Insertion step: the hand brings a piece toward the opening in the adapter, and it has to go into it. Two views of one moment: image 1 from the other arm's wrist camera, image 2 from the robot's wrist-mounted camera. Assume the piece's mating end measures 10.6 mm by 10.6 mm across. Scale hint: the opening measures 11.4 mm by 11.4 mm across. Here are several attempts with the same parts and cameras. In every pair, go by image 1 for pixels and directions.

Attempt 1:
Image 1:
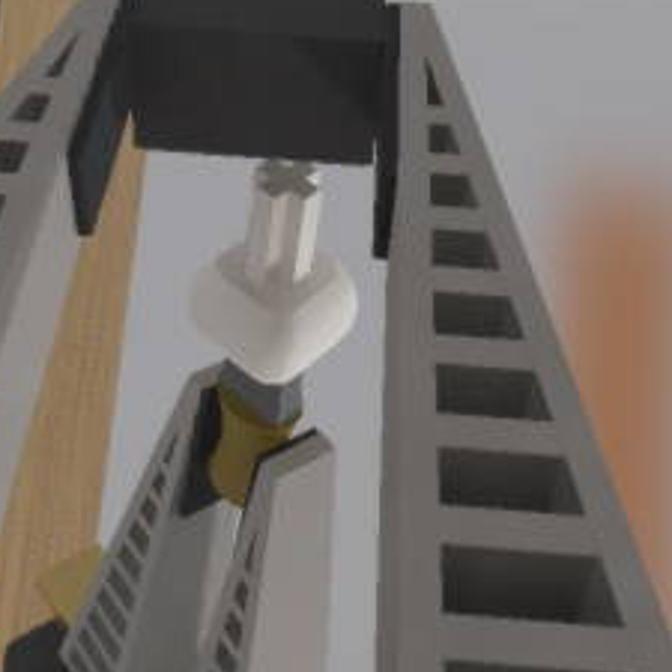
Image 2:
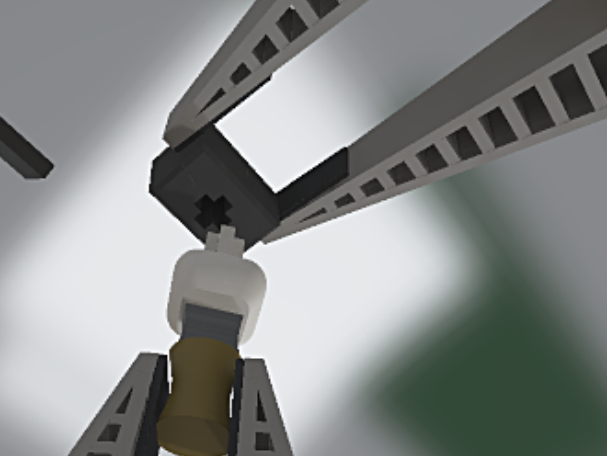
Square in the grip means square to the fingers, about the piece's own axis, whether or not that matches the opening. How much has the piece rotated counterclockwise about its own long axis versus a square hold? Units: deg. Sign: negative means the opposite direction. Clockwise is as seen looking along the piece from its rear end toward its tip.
-11

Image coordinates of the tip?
(288, 178)

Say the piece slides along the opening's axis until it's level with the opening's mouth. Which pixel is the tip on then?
(290, 122)

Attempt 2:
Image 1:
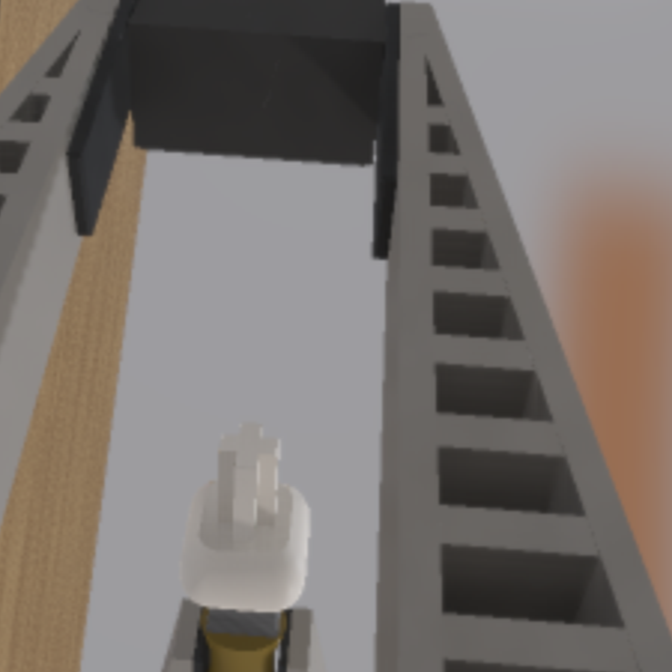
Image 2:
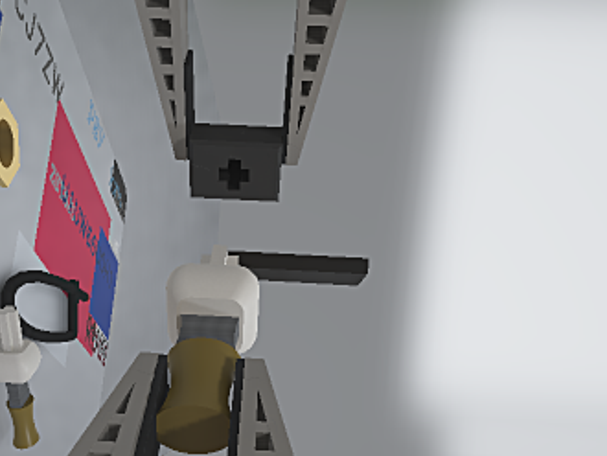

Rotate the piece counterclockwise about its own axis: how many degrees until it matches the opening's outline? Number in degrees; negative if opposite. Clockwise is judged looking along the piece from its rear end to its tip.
0

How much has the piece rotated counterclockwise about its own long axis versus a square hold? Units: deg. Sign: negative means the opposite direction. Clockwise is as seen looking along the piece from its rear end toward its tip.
0

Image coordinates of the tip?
(249, 444)

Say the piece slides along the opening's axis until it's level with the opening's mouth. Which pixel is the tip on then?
(259, 119)

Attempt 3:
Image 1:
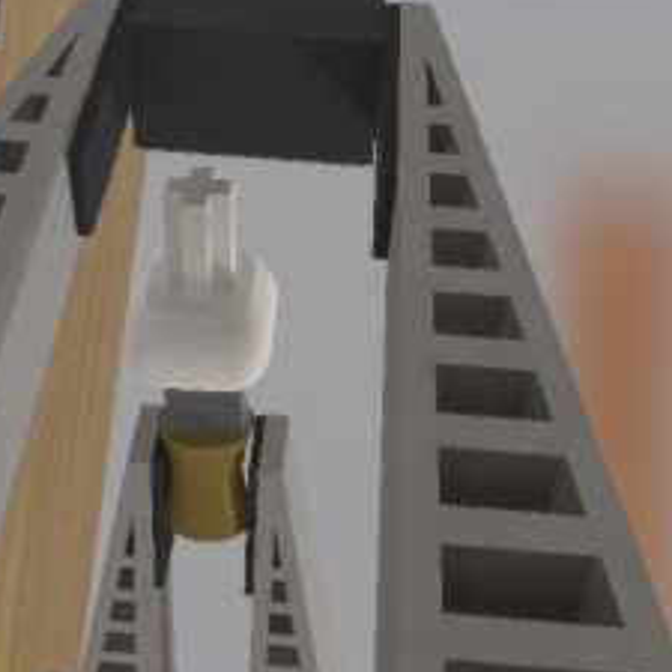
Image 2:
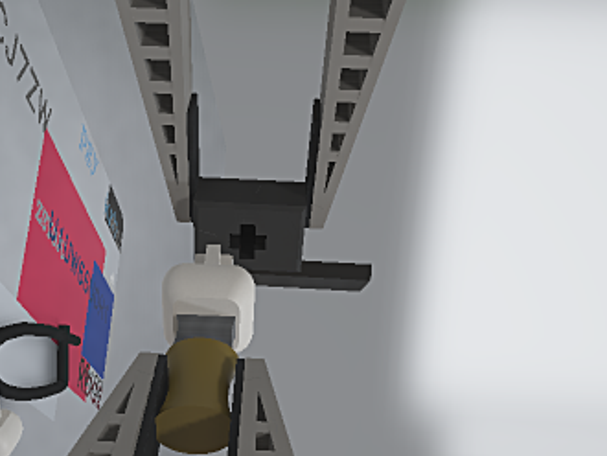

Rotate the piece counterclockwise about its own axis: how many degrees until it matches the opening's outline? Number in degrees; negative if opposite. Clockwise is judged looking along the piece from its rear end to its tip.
0

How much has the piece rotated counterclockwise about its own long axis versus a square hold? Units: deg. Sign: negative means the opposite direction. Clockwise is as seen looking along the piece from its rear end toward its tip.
0

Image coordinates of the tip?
(198, 185)

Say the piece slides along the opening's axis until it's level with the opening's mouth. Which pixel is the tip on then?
(198, 114)
